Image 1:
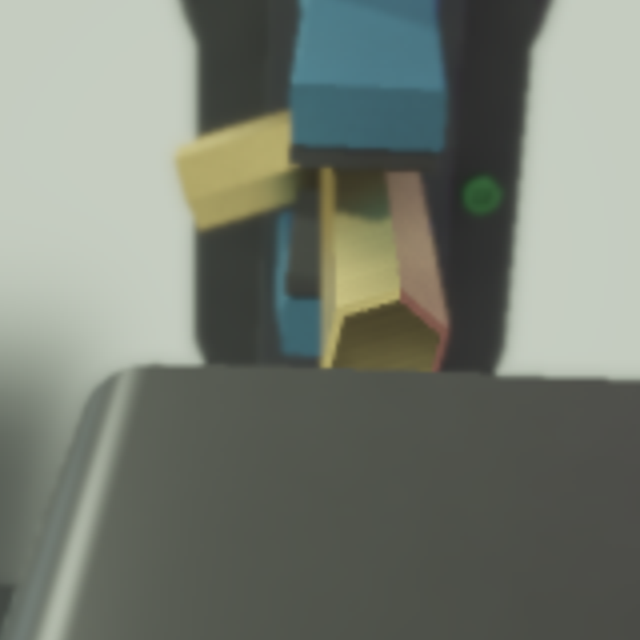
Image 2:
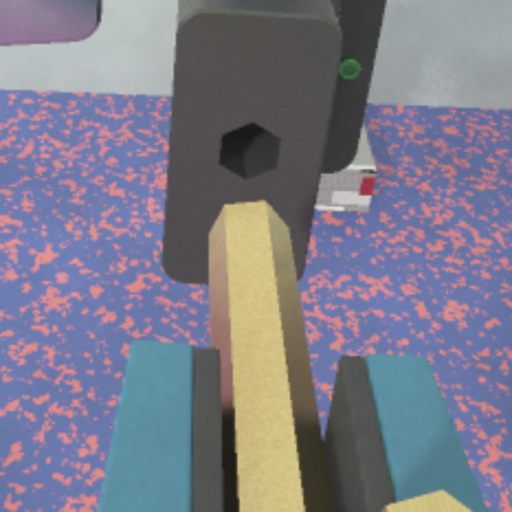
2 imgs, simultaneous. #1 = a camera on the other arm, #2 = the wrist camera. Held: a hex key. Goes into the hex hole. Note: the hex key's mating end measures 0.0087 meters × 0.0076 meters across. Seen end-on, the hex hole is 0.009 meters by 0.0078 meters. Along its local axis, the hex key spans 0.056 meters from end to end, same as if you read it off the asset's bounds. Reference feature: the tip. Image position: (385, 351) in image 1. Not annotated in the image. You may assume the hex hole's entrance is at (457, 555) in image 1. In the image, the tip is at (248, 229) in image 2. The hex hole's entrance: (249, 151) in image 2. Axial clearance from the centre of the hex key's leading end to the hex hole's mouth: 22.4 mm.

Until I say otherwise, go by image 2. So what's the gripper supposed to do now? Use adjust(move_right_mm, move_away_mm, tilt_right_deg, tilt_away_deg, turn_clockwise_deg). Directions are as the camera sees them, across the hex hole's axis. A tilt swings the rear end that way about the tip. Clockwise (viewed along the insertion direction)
adjust(0.9, 3.6, 0, 1, -19)
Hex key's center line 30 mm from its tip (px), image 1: (371, 205)
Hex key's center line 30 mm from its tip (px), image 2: (267, 446)
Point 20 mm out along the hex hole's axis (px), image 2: (257, 241)
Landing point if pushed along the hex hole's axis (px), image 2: (240, 128)
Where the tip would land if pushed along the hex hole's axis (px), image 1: (393, 527)
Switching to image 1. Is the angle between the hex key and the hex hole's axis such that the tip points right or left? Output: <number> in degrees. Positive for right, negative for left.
1
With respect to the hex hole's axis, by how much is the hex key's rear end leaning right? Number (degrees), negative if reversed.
-1
